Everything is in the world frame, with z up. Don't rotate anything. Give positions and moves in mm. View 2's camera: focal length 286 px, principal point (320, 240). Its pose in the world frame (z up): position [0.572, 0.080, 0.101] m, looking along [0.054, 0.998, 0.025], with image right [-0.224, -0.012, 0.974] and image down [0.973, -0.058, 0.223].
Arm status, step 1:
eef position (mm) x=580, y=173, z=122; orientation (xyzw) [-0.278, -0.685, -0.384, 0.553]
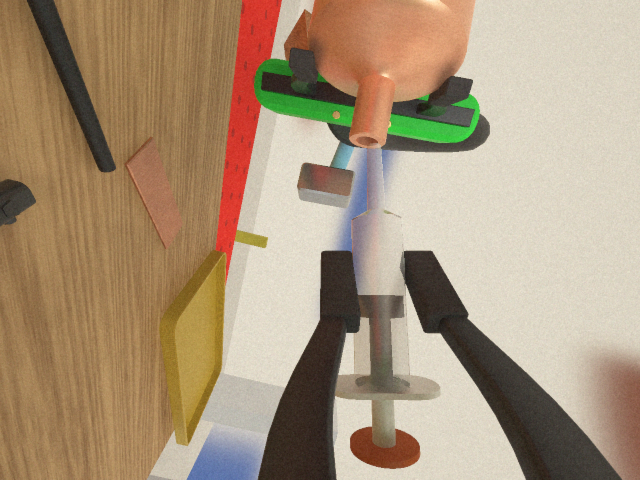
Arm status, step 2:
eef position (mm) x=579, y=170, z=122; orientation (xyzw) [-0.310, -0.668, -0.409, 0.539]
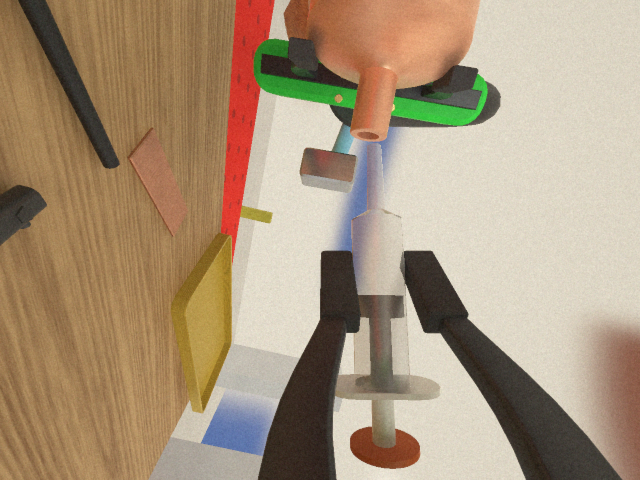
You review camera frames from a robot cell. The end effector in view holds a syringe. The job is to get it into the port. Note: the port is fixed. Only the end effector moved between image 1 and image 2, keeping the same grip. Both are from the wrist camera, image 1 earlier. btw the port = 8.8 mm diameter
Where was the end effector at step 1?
x=580, y=173, z=122
